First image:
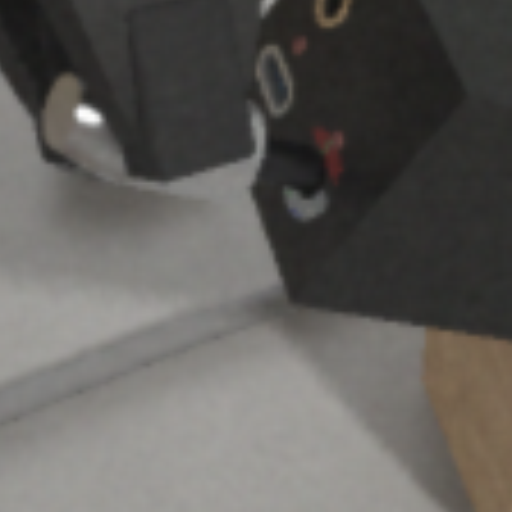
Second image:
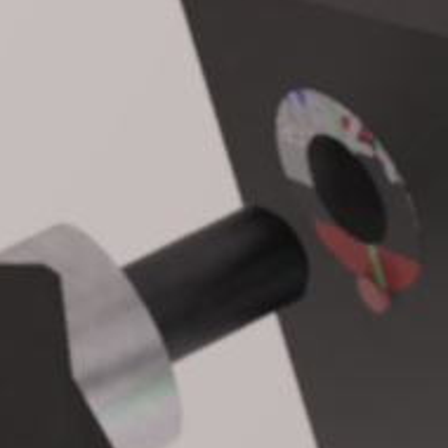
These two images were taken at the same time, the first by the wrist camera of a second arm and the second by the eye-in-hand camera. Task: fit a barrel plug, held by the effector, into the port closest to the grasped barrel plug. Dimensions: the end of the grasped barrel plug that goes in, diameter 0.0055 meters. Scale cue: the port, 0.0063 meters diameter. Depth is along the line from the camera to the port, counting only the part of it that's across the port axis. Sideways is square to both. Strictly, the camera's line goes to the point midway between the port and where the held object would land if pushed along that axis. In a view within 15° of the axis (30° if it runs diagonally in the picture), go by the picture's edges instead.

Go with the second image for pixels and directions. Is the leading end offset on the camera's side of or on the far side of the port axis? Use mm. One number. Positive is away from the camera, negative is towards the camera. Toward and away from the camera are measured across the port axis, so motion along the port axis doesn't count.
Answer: 3.8
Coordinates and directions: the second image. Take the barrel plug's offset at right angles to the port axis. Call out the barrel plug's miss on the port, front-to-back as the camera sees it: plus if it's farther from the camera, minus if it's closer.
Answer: +3.8 mm
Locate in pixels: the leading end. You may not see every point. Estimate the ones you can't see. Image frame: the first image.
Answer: [312, 170]
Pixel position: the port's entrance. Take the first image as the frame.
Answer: [311, 174]
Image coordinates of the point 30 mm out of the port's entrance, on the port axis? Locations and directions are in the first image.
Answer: [87, 121]
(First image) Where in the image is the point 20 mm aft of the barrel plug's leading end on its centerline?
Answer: [163, 135]
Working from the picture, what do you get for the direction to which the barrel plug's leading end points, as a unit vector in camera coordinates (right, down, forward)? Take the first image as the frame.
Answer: [0.78, 0.17, 0.61]
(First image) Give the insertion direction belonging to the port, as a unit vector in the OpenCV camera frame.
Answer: [0.78, 0.17, 0.61]
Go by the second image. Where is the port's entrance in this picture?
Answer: [346, 188]
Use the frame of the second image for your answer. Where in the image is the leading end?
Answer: [285, 245]
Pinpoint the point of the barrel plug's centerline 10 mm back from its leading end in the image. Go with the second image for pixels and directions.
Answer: [127, 324]
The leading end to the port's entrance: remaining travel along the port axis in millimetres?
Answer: 2.8 mm
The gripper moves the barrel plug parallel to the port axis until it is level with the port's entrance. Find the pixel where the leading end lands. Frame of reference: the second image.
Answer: [328, 224]
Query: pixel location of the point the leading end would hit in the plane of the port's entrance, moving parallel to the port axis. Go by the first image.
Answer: [331, 174]
